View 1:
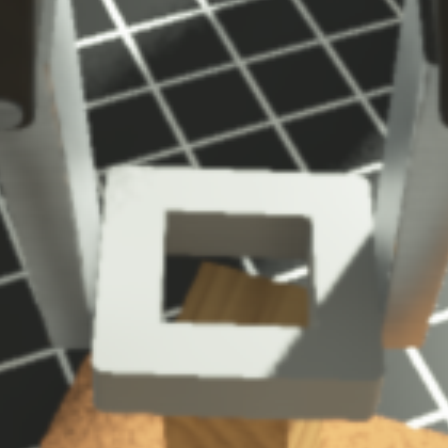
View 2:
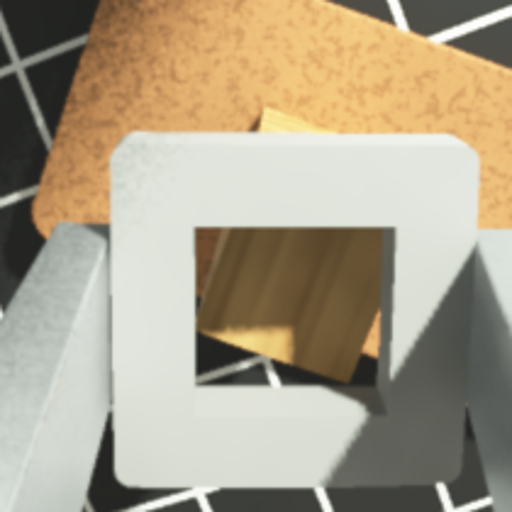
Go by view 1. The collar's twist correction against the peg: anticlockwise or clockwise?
The twist correction is clockwise.
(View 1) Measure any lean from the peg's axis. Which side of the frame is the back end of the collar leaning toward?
Right
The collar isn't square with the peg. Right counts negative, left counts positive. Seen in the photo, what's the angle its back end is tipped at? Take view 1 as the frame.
-4°
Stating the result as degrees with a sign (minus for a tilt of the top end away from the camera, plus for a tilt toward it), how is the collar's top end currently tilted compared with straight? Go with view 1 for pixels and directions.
-2°
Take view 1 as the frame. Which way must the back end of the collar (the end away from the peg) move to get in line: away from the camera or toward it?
Toward it
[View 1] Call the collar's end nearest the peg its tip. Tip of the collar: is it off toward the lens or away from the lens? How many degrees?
Toward the lens, 2°
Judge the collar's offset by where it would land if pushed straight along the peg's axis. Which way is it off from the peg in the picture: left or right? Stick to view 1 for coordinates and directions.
Left
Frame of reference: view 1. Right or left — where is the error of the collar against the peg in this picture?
Left
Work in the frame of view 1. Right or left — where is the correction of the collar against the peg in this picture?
Right
